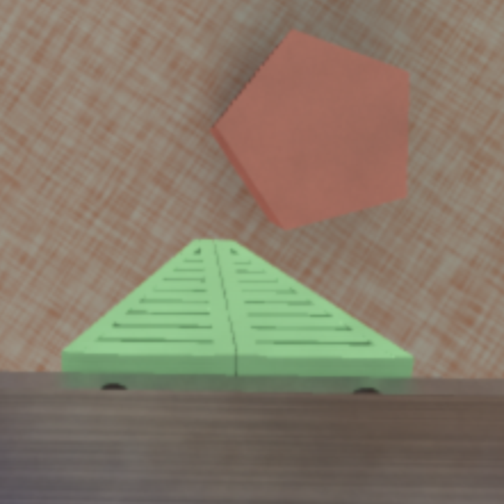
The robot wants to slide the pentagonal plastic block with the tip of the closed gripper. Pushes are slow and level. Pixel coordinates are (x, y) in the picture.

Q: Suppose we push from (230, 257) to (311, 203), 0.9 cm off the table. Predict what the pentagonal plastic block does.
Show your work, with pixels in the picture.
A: In the picture, it goes mostly right.
The center of mass is at (310, 132).
The push's line passes below the center of mass.
Pushing right, below the center of mass, turns it counterclockwise.
Answer: It slides, and turns counterclockwise by about 25° (seen from above).
